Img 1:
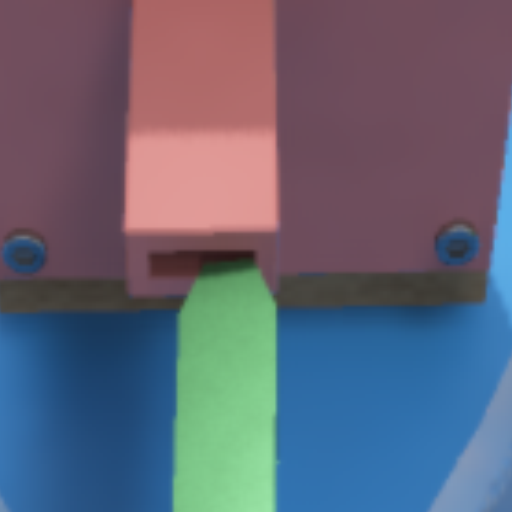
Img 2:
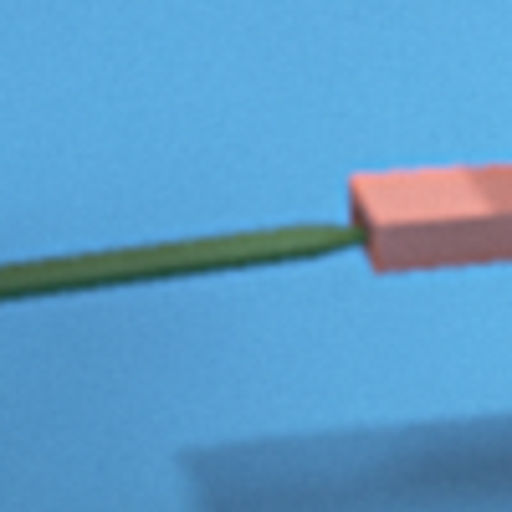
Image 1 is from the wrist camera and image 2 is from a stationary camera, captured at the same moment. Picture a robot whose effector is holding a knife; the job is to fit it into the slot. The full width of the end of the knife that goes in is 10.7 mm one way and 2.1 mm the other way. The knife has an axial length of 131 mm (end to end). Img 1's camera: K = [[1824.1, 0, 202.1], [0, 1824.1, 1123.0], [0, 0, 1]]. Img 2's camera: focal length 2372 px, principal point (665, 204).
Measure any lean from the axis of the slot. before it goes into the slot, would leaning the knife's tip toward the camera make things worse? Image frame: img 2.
yes

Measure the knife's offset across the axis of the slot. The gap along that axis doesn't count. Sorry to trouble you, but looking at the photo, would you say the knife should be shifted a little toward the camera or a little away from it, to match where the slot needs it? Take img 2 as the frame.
away

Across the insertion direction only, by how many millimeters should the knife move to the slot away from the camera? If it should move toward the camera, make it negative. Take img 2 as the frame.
+2.8 mm

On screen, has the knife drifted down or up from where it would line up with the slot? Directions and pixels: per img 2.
Down

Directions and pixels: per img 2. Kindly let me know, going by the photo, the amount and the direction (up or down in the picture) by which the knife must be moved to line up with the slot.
Up, 1.3 mm

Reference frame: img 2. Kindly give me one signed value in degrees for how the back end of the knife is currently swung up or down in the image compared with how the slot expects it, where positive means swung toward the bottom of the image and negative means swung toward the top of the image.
+3°

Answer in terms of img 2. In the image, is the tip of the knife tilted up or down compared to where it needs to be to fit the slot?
up
